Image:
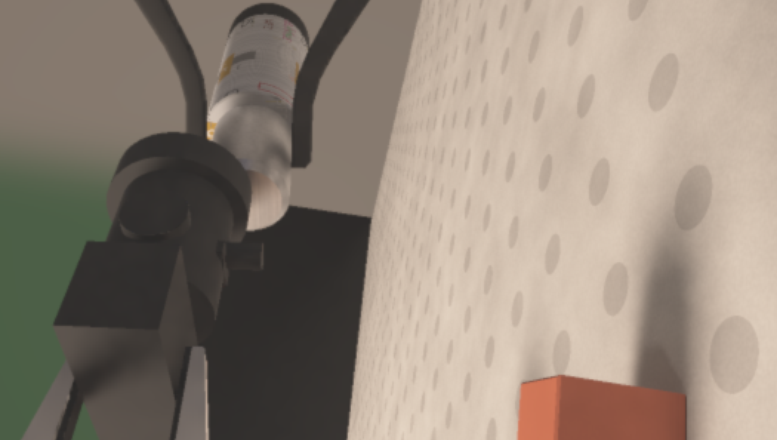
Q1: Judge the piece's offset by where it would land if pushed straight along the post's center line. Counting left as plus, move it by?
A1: -16.2 mm

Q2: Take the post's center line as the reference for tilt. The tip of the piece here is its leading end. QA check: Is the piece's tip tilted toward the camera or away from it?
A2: The tip is tilted 3° toward the camera.

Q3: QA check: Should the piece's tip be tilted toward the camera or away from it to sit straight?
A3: The tip should be tilted 3° away from the camera.

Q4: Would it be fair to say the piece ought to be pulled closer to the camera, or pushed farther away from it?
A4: pushed

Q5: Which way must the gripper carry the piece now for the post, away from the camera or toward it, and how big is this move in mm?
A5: Away from the camera, 3.7 mm.

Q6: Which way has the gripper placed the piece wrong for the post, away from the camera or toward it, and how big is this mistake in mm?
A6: Toward the camera, 3.7 mm.
